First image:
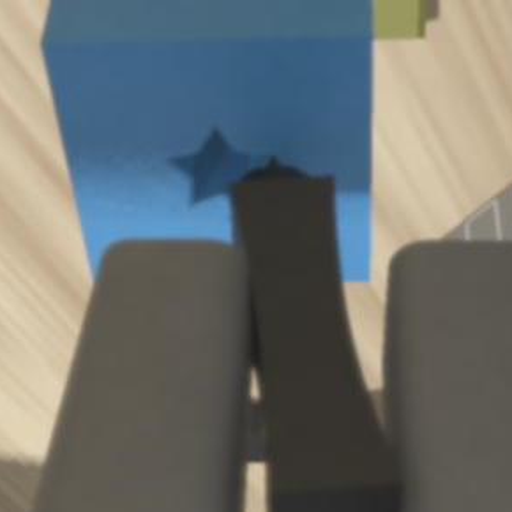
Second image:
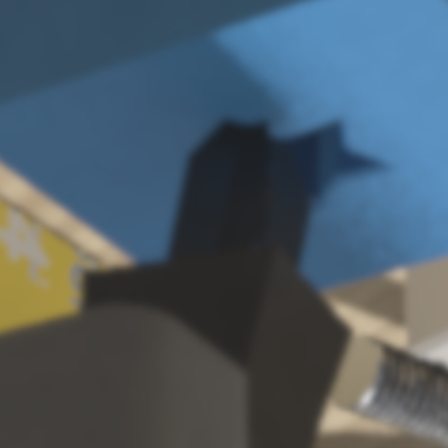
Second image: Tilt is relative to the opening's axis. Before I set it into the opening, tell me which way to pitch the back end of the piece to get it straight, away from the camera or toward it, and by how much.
Away from the camera by 2.2°
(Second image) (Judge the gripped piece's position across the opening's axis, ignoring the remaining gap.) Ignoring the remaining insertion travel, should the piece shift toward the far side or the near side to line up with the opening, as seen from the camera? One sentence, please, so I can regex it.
It should shift toward the far side.
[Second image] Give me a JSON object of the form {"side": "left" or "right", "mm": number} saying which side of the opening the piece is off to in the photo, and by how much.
{"side": "left", "mm": 2}
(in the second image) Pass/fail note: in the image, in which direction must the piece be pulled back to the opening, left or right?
Right
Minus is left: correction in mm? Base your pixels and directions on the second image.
2 mm
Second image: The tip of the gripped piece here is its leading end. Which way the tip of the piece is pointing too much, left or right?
It points too much to the right.
